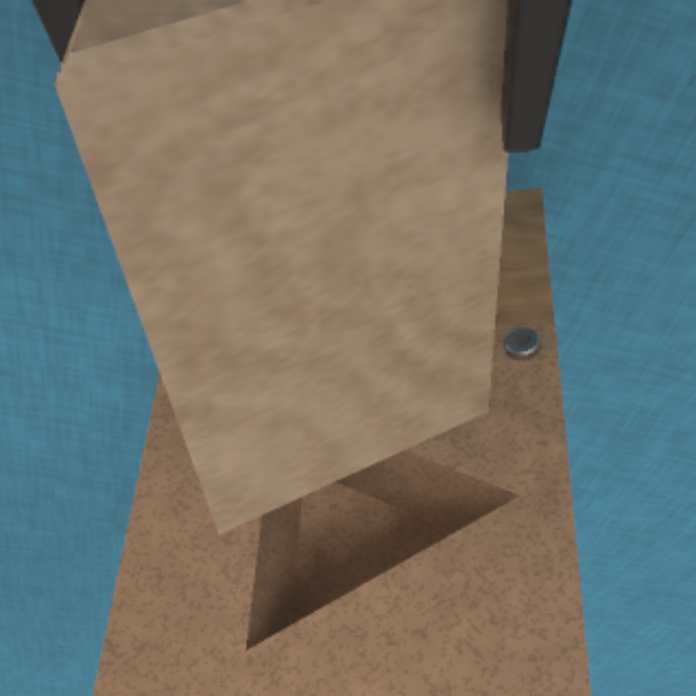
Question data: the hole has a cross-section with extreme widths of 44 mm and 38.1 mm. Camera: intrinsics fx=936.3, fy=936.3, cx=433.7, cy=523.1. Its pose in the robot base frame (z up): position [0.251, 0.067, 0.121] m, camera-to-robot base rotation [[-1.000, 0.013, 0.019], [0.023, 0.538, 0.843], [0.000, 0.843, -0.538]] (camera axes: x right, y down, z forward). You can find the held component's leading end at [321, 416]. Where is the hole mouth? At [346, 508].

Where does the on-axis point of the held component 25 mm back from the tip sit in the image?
[299, 279]
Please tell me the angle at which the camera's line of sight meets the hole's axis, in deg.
36
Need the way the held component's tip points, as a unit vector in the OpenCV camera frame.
[0.00, 0.54, 0.84]
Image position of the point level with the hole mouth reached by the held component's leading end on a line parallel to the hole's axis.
[341, 471]
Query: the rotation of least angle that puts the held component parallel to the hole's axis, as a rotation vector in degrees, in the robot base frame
[0, 0, 7]
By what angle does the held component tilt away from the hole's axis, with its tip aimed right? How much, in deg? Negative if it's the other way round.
-7
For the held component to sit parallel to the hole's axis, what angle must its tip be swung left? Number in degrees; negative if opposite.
-7
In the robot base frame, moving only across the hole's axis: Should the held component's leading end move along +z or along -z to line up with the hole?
+z
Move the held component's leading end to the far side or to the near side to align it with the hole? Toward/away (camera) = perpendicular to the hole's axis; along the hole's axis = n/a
Near side
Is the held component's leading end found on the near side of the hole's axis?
No
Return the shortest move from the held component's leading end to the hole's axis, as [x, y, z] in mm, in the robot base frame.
[-1.0, -0.1, 6.6]
